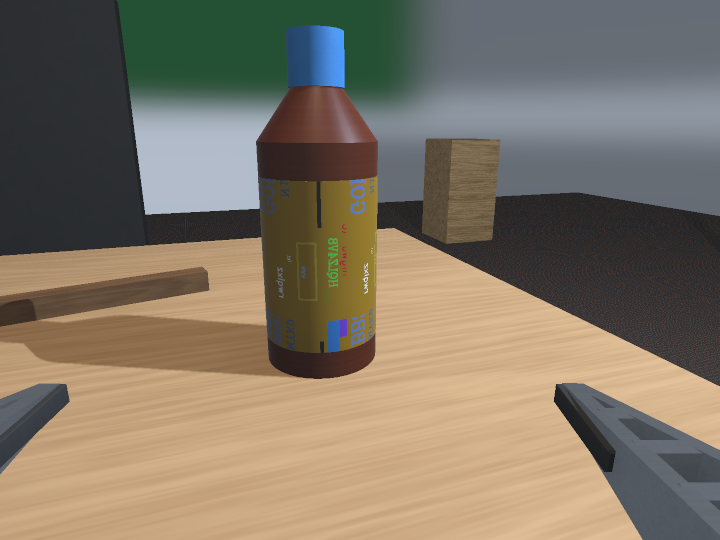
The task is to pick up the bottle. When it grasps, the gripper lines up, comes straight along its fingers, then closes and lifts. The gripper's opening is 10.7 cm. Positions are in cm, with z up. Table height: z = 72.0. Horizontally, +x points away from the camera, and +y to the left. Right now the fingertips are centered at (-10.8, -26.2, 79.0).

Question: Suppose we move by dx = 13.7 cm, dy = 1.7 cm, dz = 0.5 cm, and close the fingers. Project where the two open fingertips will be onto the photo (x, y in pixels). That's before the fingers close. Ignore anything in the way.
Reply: (195, 235) and (411, 235)

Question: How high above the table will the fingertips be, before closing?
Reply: 7.5 cm

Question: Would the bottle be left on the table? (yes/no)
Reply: yes
